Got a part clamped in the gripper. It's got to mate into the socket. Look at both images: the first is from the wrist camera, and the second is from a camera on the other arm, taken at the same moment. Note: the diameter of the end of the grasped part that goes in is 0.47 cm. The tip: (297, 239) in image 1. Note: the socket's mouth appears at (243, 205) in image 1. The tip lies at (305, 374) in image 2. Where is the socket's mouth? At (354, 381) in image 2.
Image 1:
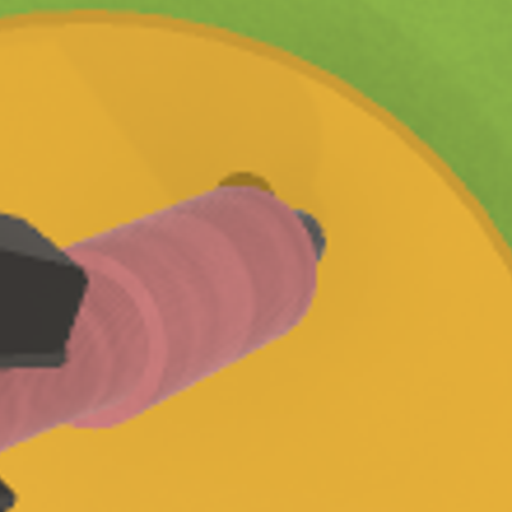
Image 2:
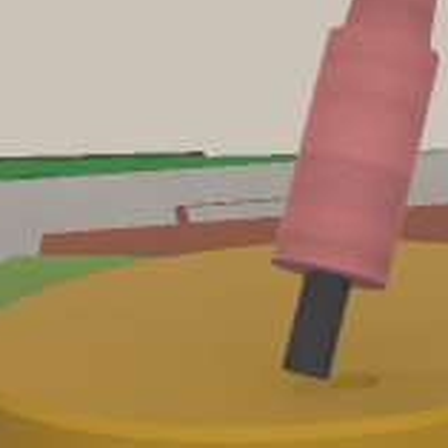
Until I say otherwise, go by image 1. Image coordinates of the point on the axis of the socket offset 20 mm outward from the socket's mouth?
(247, 224)
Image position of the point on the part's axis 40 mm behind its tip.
(30, 363)
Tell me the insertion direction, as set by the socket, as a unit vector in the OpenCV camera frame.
[-0.08, -0.10, 0.99]
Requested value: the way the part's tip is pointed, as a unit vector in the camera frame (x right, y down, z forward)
[0.36, -0.20, 0.91]
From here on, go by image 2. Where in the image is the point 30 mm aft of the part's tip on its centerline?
(376, 79)
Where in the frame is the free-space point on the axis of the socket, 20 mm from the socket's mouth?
(346, 177)
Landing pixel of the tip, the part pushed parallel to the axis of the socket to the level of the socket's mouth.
(305, 386)
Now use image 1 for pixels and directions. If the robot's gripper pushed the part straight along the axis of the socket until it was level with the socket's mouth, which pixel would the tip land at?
(297, 238)
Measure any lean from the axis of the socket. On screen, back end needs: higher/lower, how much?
Higher, 6.4°
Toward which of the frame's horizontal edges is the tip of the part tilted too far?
Toward the top edge
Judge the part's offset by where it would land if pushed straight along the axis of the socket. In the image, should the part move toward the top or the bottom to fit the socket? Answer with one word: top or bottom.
top
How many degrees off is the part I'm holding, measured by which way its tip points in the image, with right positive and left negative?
25.7°
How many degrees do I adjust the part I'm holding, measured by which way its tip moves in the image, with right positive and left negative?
-25.7°
